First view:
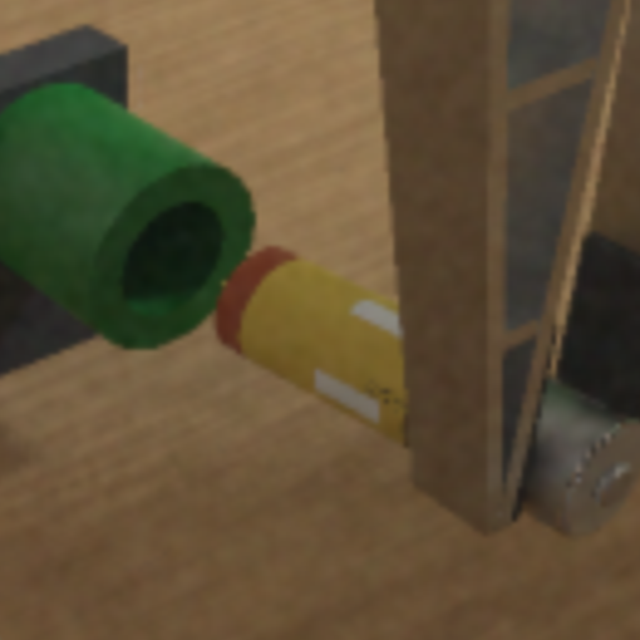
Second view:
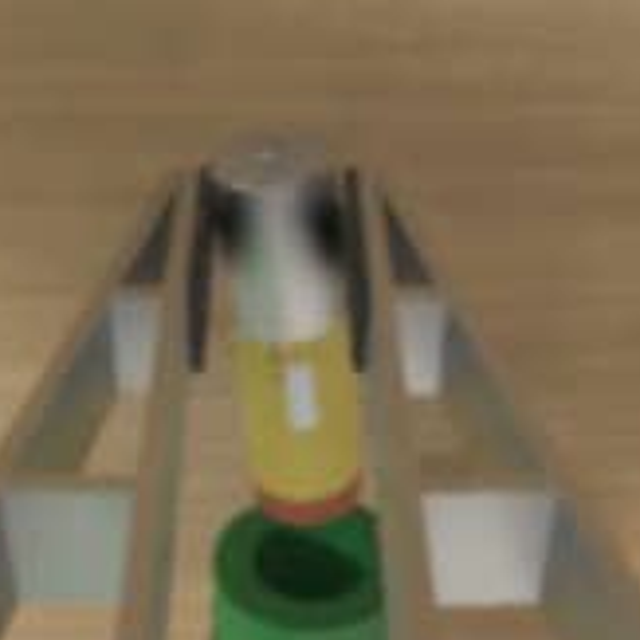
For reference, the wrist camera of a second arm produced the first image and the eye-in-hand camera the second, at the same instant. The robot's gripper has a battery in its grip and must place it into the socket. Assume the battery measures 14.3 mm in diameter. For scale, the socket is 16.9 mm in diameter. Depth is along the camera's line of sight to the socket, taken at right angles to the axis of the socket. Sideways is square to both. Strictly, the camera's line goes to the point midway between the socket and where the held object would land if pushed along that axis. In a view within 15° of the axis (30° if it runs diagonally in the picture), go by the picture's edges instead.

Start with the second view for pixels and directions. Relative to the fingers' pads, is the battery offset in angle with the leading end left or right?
Right

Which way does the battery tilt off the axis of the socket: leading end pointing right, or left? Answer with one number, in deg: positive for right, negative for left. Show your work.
Leading end at [309, 487]
50 mm back along its center line: [271, 154]
If it were straight, that would be at [316, 149]
The difference has a component of 44.8 px left
At about 9.07 px/mm, that's 44.8 / 9.07 = 4.9 mm
Its back end leans asin(4.9 / 50) = 6° that way, so its leading end points right
So: 6
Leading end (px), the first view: [253, 297]
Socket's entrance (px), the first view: [172, 259]
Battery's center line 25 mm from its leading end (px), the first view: [414, 381]
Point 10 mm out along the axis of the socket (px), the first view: [222, 292]
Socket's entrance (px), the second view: [310, 558]
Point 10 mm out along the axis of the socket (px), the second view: [311, 507]
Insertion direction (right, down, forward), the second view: [-0.02, 0.87, 0.49]
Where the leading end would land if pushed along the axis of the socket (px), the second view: [307, 568]
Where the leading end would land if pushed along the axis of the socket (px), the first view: [175, 246]
